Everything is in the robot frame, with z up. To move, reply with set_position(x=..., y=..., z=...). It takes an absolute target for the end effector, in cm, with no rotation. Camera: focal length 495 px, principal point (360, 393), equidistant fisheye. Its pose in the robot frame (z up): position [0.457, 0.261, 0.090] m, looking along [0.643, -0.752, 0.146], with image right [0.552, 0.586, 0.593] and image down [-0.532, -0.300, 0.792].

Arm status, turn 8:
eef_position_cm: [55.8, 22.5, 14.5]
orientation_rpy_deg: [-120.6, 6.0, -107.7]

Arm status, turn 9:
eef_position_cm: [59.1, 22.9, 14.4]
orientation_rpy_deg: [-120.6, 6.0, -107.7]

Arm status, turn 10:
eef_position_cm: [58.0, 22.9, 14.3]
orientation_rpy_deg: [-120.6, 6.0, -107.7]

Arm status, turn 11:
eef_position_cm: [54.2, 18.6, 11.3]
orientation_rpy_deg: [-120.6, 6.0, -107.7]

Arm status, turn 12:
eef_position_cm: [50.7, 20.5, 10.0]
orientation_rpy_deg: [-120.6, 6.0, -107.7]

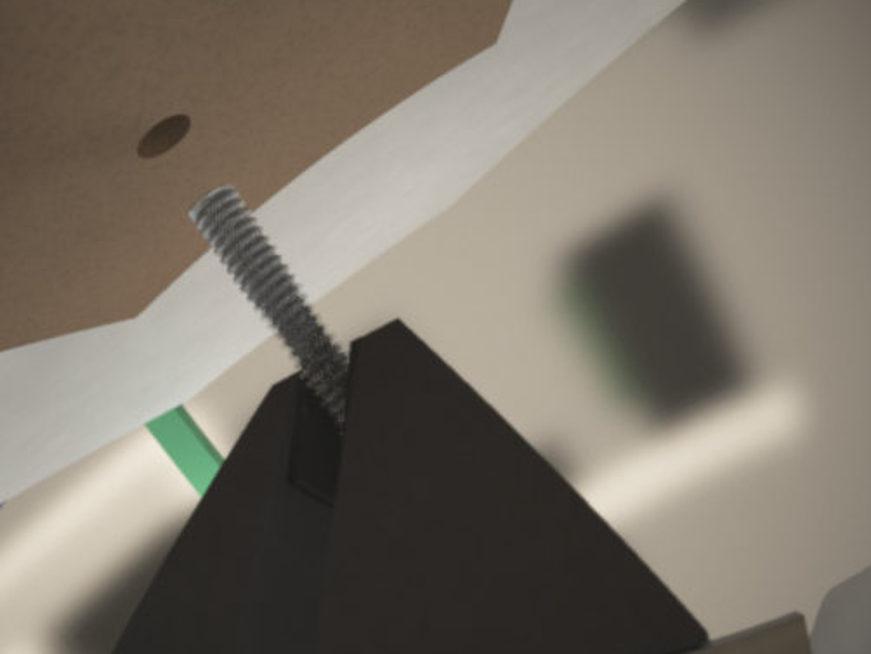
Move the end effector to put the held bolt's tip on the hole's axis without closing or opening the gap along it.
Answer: set_position(x=50.6, y=20.6, z=10.0)
